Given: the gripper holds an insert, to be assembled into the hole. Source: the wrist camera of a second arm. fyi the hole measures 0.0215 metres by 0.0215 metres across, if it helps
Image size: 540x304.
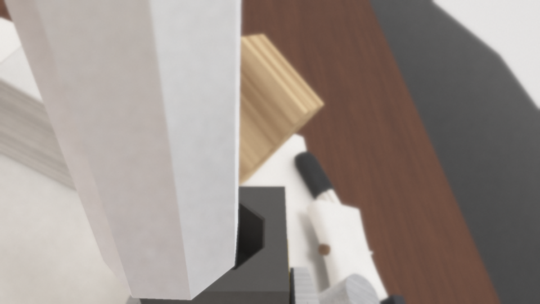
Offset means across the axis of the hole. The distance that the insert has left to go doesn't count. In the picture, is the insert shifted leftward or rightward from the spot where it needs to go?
It's shifted leftward.

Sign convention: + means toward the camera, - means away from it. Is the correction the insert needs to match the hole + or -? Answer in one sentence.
The correction is -.

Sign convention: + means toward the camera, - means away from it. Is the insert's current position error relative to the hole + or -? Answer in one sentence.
The error is +.

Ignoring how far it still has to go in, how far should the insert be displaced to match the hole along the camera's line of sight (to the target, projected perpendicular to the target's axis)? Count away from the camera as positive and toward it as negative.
+29 mm

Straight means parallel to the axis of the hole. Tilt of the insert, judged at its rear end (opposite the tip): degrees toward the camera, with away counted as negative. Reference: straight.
6°

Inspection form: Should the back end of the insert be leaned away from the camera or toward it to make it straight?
The back end should be leaned 6° away from the camera.

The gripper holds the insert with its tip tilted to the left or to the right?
The tip is tilted to the left.

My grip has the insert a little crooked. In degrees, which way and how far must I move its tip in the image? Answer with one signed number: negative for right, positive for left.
-2°

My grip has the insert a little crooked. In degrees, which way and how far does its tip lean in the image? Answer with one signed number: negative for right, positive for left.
2°
